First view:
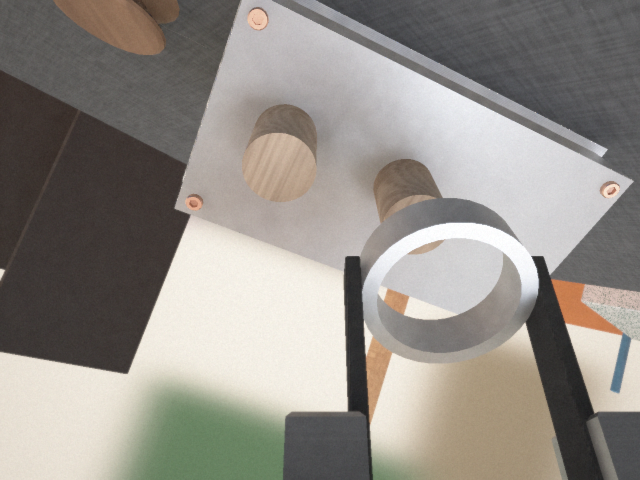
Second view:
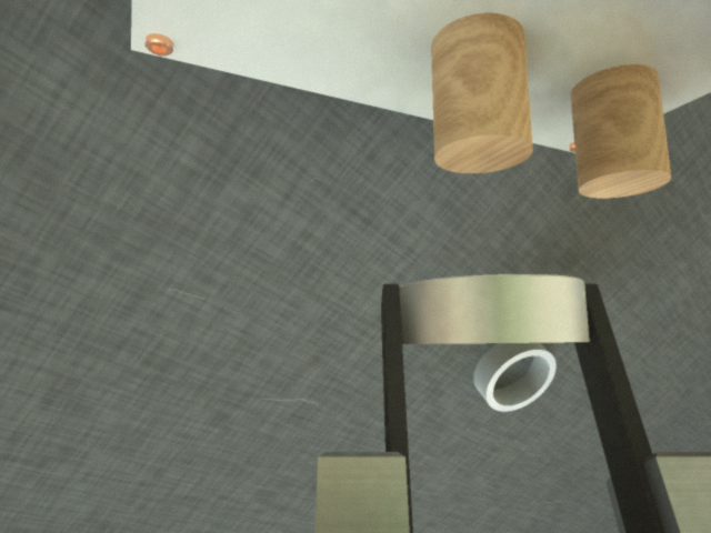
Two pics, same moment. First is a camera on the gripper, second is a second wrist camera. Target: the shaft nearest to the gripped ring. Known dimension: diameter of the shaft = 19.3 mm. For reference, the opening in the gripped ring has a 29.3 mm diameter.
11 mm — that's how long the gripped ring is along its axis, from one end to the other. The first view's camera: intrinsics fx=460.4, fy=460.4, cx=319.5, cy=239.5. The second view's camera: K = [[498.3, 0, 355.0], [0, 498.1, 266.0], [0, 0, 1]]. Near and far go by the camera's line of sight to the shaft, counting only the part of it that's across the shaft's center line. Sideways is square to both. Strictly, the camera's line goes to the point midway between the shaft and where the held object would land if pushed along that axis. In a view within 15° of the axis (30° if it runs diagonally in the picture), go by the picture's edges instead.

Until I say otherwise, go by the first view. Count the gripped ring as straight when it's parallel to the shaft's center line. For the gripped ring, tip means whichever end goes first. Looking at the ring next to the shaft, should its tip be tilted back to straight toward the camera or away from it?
Its tip should be tilted back toward the camera.
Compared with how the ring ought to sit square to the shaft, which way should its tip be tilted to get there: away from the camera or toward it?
Toward it
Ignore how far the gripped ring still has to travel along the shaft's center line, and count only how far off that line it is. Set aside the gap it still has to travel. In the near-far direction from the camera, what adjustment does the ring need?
Move it farther from the camera.
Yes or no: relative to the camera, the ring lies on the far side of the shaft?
No
